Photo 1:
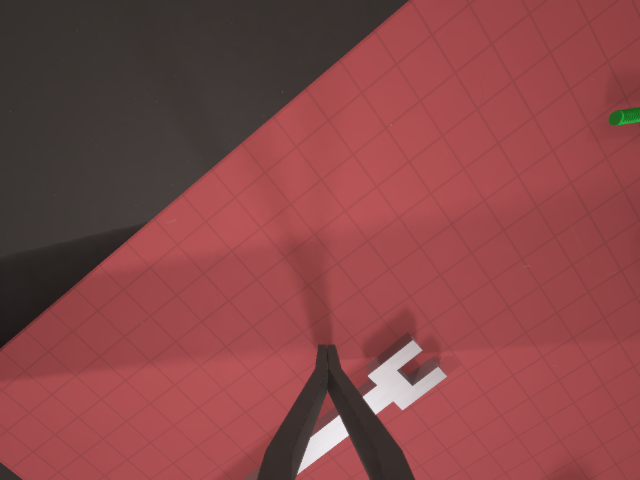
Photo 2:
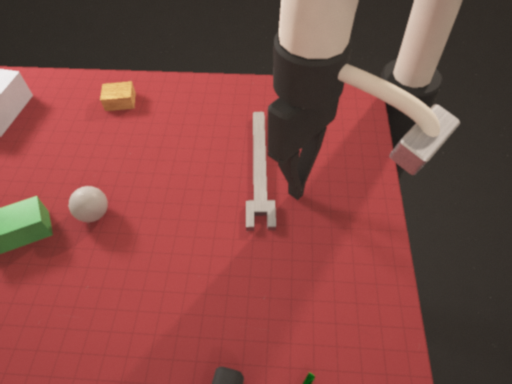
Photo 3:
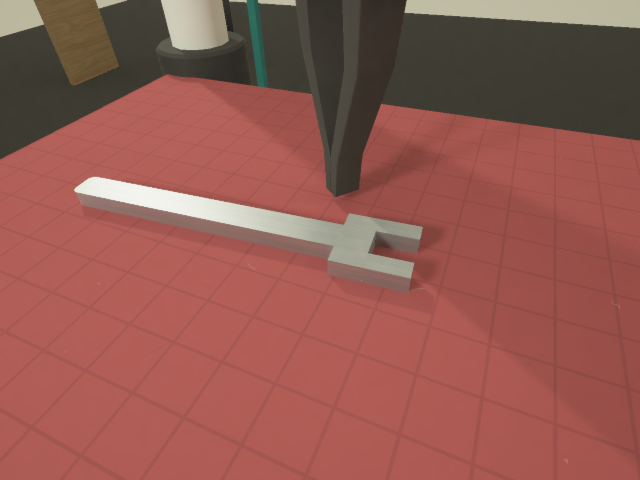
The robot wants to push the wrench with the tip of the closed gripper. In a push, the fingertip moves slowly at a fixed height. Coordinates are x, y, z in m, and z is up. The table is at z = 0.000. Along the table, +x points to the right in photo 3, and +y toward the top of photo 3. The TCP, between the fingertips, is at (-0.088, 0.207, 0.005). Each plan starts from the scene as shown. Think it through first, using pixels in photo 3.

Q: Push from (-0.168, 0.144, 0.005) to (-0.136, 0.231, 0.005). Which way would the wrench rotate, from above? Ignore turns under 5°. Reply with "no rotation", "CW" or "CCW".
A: Center of mass: (245, 223)
Path: (172, 270) to (263, 168)
Looking along the push, its line passes 0.015 m left of the center of mass.
Pushing on the left turns it clockwise.
Answer: CW

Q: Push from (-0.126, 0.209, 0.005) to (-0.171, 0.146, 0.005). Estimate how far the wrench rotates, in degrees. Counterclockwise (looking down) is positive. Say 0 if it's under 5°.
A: Center of mass: (245, 223)
Path: (277, 188) to (168, 269)
Looking along the push, its line passes 0.007 m right of the center of mass.
Pushing on the right turns it counterclockwise.
Answer: 26

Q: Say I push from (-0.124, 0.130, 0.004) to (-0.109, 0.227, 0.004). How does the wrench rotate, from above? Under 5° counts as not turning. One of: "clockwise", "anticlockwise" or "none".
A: Center of mass: (245, 223)
Path: (265, 294) to (306, 172)
Looking along the push, its line passes 0.023 m right of the center of mass.
Pushing on the right turns it counterclockwise.
Answer: anticlockwise
